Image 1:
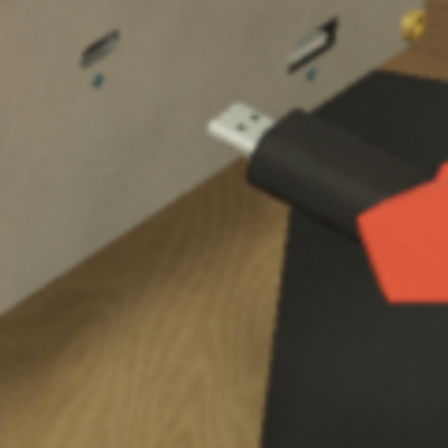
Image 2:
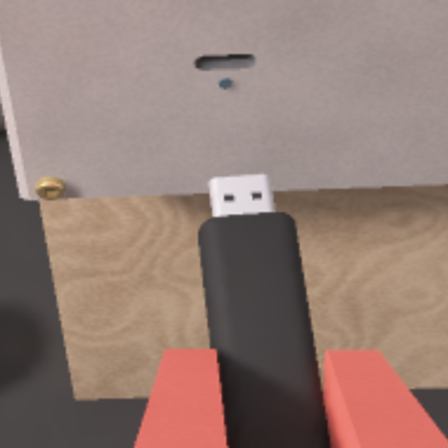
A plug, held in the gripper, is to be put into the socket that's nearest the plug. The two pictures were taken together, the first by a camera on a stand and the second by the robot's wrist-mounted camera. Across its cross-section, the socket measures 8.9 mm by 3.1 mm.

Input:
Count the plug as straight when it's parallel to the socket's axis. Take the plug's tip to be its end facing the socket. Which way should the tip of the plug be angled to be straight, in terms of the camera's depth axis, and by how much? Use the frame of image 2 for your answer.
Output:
Away from the camera, 9°

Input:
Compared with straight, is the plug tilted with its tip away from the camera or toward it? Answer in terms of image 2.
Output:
It's tilted with its tip toward the camera.

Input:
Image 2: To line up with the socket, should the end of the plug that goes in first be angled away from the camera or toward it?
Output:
away

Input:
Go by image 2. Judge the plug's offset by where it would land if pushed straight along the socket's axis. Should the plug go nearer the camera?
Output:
Yes

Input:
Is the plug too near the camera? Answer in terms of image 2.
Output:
No

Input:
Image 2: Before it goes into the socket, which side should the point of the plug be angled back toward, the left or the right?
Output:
It should be angled back toward the right.

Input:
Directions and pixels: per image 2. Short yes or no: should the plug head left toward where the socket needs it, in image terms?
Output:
Yes

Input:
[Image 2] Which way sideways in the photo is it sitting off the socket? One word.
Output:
right

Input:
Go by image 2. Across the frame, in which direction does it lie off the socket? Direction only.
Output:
right
